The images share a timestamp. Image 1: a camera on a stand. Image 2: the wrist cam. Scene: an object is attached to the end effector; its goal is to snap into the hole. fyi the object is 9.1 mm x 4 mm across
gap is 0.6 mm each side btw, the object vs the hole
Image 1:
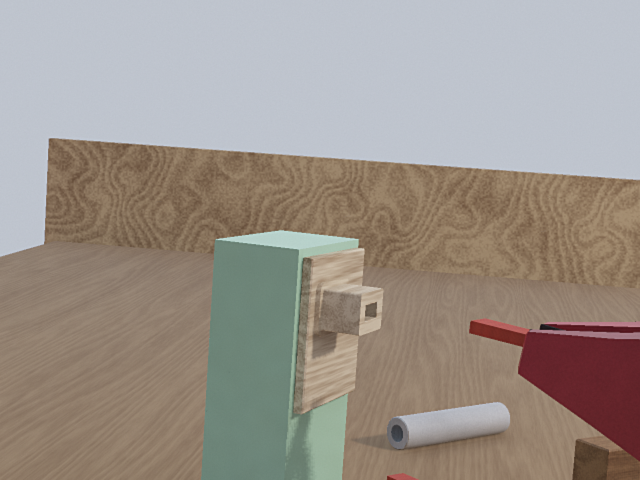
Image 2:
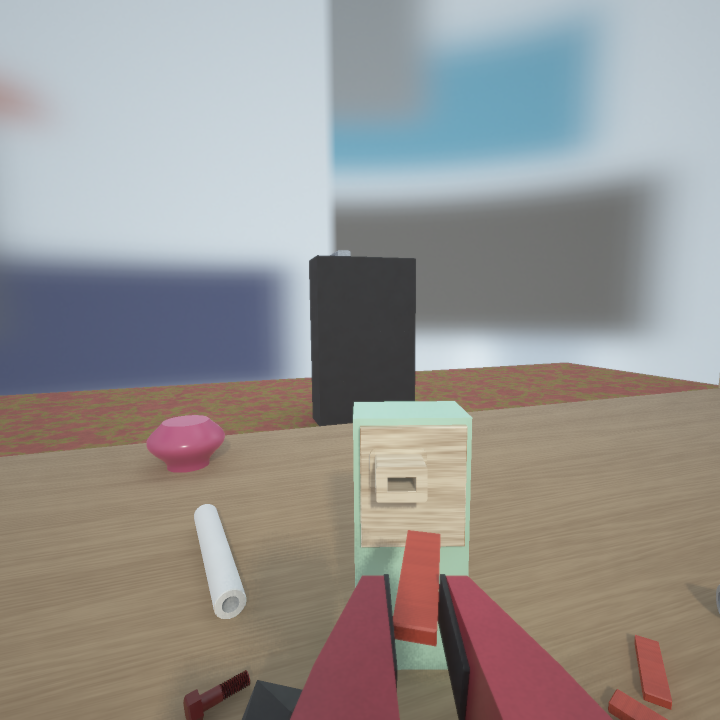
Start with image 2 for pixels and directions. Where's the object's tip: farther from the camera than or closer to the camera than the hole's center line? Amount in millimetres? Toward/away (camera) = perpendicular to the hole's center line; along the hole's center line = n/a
0.9 mm farther

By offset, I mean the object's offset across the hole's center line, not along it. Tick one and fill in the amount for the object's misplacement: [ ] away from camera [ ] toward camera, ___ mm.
Away from camera, 0.9 mm

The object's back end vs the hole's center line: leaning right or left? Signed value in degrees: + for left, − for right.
13

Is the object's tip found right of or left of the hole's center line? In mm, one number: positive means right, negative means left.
2.6

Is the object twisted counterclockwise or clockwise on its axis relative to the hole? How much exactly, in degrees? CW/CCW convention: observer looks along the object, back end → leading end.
1° clockwise
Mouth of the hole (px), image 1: x=371, y=311
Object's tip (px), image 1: x=476, y=325
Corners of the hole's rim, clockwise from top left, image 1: x=365, y=305, x=377, y=302, x=376, y=317, x=364, y=321
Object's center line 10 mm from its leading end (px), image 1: x=503, y=332
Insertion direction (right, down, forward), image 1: [-0.91, -0.10, 0.41]
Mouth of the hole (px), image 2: x=401, y=484
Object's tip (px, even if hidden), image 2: x=424, y=537
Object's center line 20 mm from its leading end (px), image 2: x=418, y=588
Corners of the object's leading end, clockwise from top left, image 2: x=409, y=530, x=439, y=534, x=438, y=544, x=409, y=540
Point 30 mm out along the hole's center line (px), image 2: x=412, y=527
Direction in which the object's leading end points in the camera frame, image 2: [0.21, -0.18, 0.96]
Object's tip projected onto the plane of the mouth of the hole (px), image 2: x=409, y=485
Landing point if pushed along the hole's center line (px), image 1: x=374, y=311

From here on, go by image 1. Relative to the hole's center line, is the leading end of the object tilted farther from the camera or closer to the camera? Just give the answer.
Farther

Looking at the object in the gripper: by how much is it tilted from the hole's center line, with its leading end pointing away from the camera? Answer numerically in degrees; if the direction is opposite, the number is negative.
11
